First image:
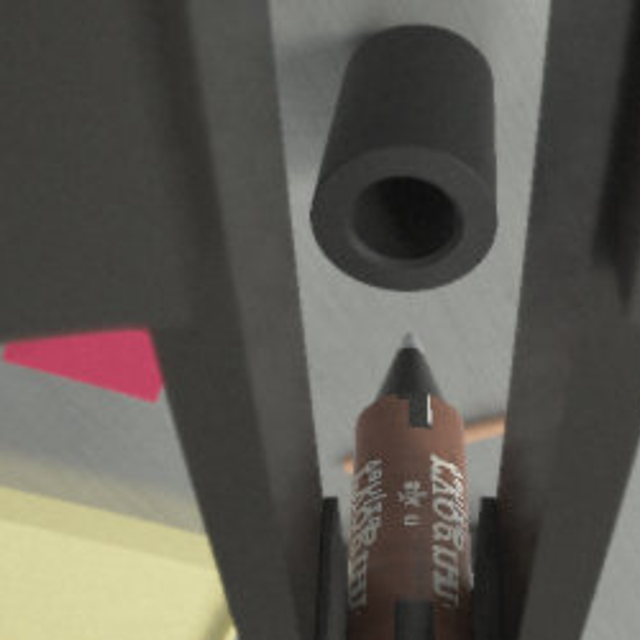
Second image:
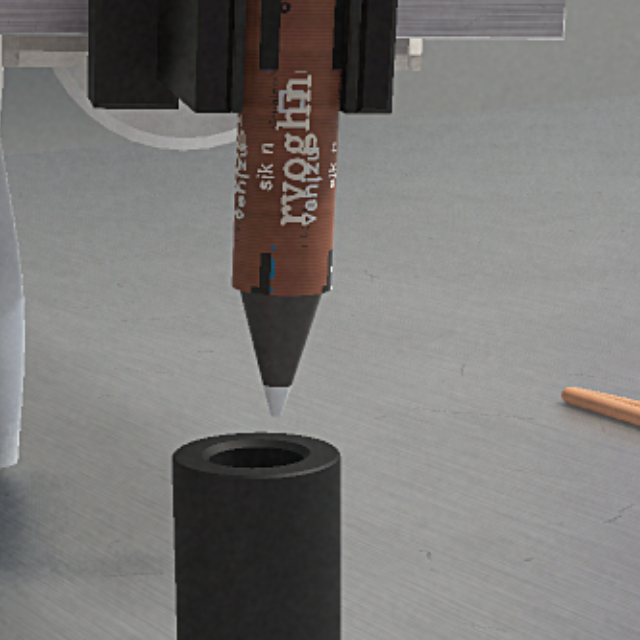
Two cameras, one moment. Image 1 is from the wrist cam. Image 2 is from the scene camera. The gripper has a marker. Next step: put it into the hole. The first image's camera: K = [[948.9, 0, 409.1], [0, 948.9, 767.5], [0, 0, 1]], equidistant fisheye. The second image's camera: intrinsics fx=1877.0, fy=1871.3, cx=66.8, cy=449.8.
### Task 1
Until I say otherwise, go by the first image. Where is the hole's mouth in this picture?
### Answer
(403, 223)

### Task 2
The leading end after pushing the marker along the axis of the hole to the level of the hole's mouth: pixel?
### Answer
(412, 297)

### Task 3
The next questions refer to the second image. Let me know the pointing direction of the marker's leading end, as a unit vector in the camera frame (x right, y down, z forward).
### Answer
[-0.01, 0.97, 0.26]

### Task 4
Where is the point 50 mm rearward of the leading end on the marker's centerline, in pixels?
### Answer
(289, 79)

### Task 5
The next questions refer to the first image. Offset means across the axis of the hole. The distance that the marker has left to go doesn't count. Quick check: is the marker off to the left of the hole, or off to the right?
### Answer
It's off to the right.

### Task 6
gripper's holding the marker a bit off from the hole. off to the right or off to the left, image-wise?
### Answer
to the right

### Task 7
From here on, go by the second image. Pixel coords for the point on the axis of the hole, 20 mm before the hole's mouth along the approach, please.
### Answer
(253, 330)

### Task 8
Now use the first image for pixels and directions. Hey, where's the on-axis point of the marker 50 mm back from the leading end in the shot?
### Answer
(409, 622)

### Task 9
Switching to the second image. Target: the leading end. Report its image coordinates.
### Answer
(276, 416)

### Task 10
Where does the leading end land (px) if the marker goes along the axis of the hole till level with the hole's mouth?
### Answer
(276, 476)

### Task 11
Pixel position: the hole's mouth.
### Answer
(255, 453)

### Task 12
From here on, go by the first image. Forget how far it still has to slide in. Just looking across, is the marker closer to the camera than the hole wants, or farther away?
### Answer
farther away

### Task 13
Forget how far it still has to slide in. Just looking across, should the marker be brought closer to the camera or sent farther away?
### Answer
closer

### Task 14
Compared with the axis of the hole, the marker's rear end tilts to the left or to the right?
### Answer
Right

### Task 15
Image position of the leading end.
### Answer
(409, 336)

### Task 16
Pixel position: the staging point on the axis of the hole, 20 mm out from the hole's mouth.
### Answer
(394, 307)
